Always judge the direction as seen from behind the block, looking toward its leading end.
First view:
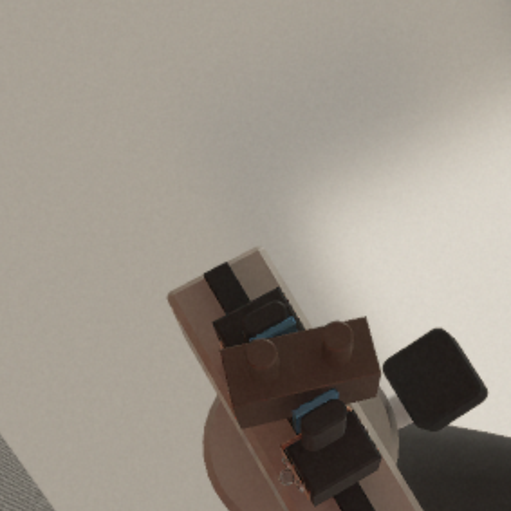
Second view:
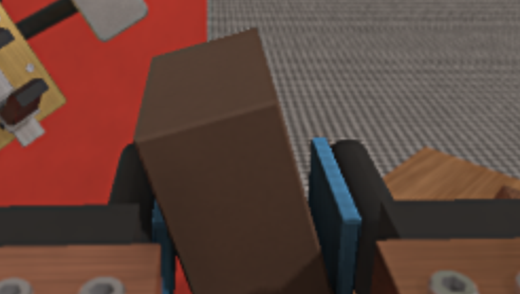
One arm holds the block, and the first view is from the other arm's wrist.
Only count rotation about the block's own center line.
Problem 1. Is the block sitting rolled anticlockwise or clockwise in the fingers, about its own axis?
anticlockwise
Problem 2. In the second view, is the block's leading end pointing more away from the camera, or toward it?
away
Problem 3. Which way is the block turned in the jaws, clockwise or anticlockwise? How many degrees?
16° anticlockwise
